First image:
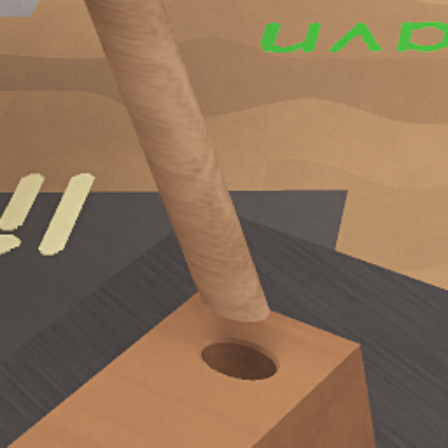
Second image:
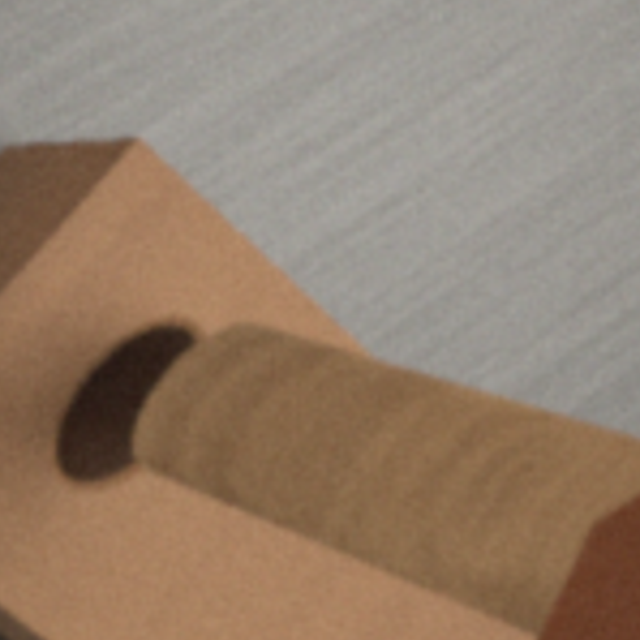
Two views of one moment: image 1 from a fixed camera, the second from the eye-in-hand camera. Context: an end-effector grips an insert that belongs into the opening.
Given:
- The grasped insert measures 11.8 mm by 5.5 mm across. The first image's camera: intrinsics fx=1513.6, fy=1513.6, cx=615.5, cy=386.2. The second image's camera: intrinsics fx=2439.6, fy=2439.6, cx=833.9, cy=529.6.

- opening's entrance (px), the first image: (238, 358)
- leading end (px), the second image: (200, 394)
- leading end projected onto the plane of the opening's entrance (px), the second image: (146, 383)
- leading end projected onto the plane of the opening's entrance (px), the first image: (247, 361)
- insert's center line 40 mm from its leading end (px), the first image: (148, 70)
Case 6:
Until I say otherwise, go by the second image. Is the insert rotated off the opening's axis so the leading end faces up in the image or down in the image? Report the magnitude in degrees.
up, 3.6 degrees
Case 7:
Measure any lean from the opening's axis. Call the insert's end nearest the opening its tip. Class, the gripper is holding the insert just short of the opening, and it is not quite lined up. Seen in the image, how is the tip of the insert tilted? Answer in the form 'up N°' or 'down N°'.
up 3.6°
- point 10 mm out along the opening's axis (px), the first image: (225, 304)
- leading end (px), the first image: (235, 304)
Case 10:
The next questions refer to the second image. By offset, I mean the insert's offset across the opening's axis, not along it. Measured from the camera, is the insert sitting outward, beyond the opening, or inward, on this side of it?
Outward
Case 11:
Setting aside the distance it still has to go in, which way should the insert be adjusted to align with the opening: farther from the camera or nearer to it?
Nearer
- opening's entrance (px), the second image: (131, 403)
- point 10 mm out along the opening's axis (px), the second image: (181, 415)
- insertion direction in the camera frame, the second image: [-0.56, -0.12, 0.82]
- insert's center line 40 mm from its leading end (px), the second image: (547, 519)
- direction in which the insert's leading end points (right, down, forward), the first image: [0.07, 0.66, 0.75]
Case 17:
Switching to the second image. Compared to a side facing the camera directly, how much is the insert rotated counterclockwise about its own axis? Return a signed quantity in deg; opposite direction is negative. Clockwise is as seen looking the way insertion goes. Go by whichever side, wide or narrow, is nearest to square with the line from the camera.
-23.3
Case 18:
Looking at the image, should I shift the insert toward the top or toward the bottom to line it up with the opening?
Shift it toward the bottom of the image.
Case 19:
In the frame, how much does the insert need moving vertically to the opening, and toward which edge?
2 mm, toward the bottom edge
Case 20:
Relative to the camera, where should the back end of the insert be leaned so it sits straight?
Toward the camera
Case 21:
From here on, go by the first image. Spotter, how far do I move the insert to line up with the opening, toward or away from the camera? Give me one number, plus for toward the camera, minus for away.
-1 mm
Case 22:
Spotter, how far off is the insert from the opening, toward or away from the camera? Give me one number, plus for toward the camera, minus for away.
+1 mm
